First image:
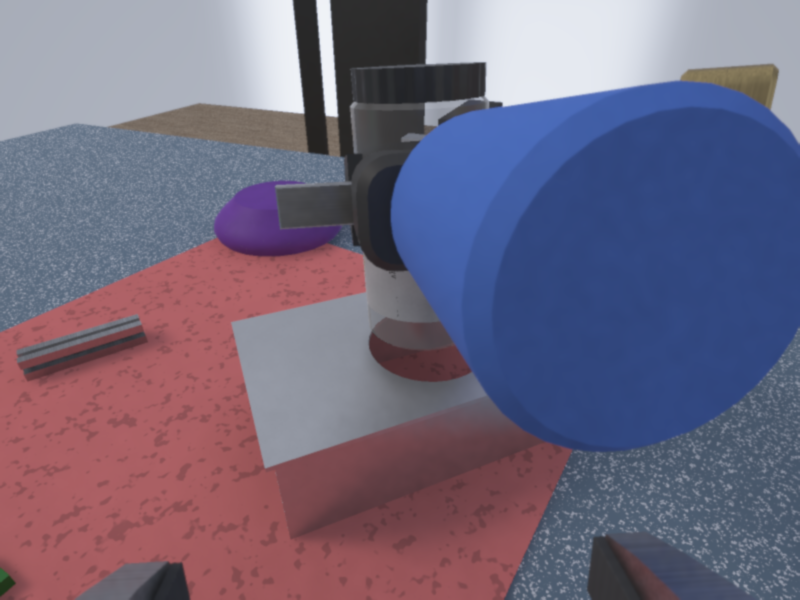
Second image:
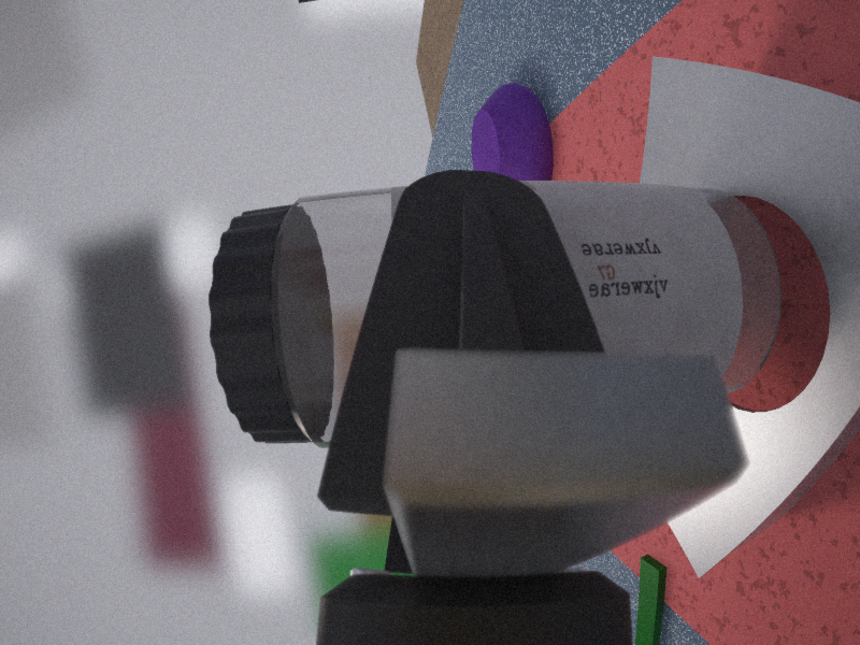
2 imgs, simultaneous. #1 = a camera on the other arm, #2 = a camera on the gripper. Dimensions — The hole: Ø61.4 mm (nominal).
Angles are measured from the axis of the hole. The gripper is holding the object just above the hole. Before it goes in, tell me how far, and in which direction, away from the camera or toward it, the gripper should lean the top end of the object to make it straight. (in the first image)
6 degrees, toward the camera

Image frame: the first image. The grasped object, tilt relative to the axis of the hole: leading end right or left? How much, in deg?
Right, 3 degrees

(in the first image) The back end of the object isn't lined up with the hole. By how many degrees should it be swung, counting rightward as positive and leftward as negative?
+3°

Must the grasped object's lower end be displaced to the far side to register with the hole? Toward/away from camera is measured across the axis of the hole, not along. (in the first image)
No

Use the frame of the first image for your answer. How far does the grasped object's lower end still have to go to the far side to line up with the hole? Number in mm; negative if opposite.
-6.9

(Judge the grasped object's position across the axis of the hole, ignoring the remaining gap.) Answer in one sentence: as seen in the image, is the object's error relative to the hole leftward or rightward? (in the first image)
Its error is leftward.

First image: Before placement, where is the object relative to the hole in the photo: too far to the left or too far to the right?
It's too far to the left.
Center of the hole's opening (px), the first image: (428, 340)
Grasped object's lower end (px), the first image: (424, 322)
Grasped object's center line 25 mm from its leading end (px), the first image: (423, 277)
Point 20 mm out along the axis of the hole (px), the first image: (429, 308)
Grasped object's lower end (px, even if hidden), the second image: (711, 291)
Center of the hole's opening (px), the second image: (739, 306)
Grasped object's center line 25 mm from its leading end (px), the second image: (641, 296)
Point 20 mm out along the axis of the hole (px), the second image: (694, 316)
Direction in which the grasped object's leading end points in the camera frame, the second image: [1.00, -0.08, 0.04]
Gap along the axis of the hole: 6.4 mm
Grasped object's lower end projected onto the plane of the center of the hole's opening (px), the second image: (724, 289)
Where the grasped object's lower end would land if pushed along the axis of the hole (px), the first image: (424, 332)
